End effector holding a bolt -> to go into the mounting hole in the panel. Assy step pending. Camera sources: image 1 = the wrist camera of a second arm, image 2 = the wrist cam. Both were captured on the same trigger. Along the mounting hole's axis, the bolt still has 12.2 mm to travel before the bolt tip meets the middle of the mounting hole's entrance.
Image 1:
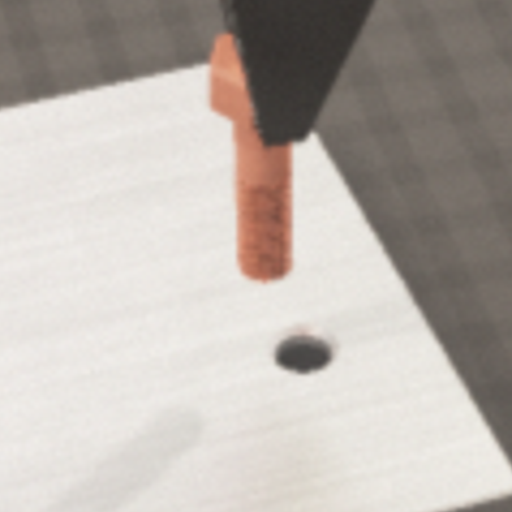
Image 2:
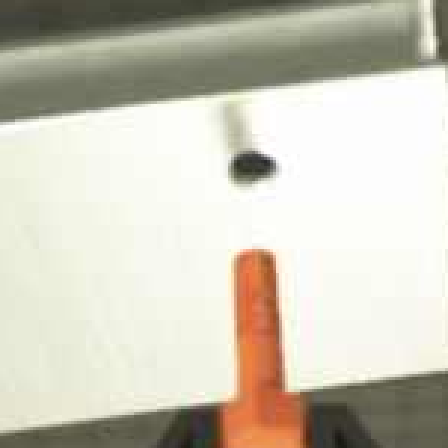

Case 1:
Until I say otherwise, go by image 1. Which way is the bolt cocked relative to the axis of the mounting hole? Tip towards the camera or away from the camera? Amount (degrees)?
Away, 1.4°
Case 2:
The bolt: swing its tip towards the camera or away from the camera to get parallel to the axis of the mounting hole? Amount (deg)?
Towards, 1.4°
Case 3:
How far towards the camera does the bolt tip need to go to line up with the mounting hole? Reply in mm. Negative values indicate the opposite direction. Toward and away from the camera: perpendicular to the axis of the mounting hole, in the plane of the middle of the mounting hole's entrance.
-0.5
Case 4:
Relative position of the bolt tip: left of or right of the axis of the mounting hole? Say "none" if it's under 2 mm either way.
Left
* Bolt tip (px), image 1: [265, 265]
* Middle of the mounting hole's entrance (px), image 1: [303, 348]
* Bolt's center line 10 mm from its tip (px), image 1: [263, 191]
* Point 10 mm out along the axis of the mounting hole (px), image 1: [301, 277]
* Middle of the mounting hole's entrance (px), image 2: [253, 172]
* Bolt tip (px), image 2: [254, 260]
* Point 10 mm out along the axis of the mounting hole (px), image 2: [255, 228]
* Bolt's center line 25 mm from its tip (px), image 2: [264, 435]
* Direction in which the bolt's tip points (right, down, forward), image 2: [-0.13, -0.62, 0.78]
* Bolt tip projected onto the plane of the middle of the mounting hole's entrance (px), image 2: [252, 191]
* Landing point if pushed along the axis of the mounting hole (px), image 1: [268, 352]
